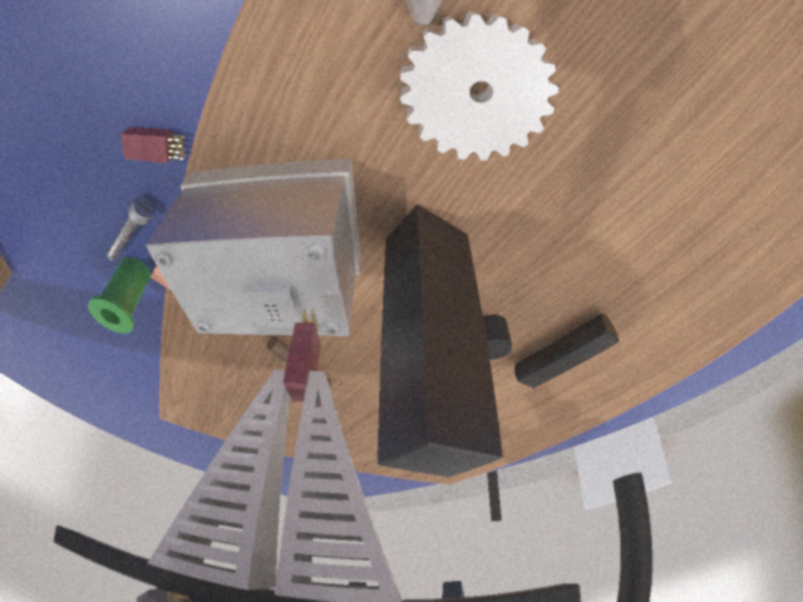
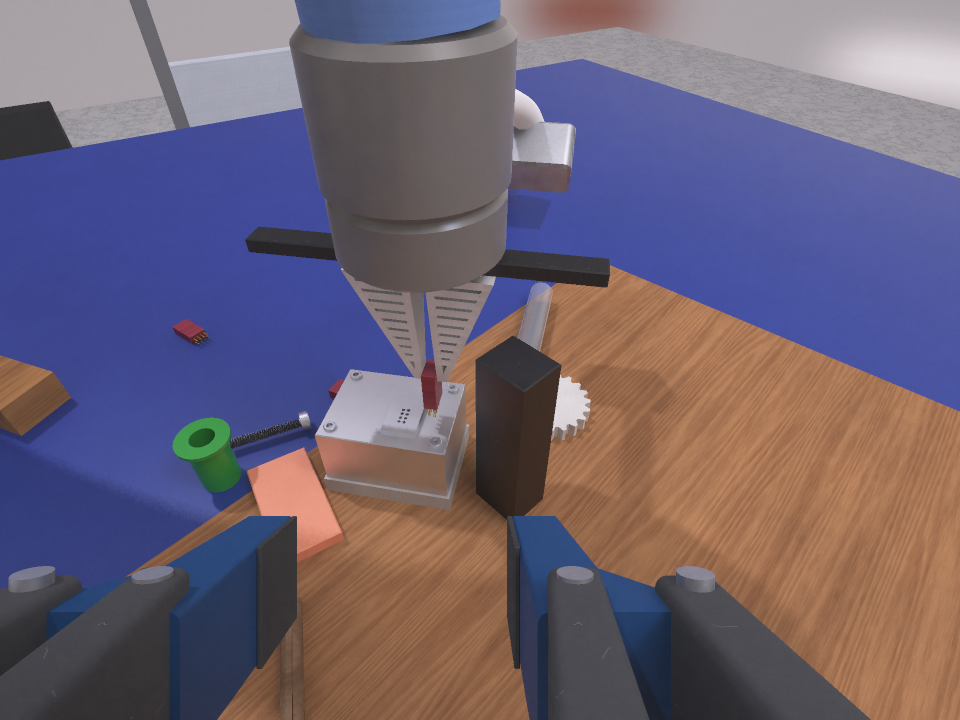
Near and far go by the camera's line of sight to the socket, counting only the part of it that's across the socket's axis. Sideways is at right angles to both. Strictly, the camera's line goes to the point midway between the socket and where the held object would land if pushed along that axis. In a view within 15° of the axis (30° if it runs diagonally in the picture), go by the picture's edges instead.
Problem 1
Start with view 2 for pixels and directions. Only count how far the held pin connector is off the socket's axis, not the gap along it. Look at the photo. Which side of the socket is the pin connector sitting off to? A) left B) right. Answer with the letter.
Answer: B
